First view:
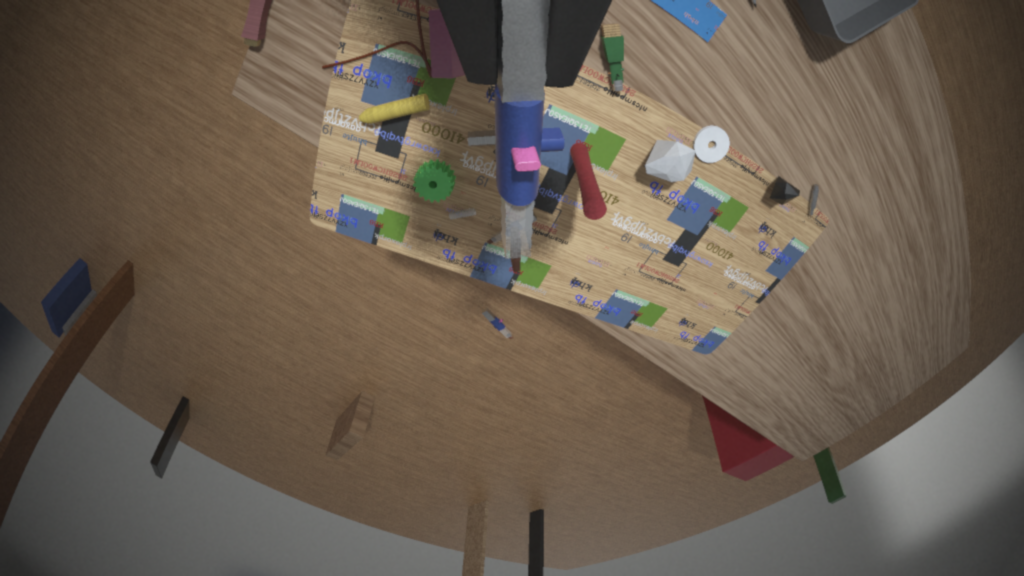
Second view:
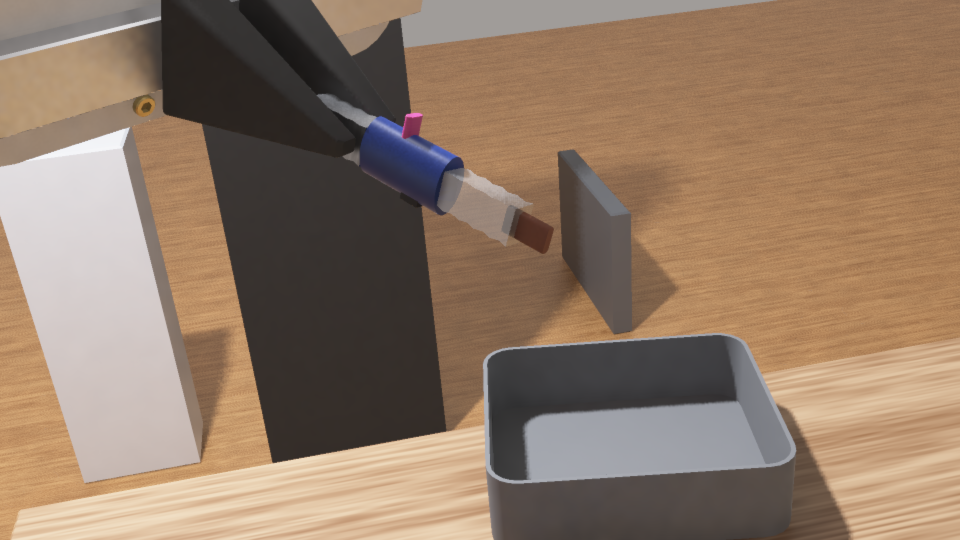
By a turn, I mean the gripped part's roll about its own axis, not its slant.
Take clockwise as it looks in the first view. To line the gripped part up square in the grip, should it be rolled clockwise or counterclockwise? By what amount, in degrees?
Clockwise, 10.7 degrees
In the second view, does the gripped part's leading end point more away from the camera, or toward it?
Toward
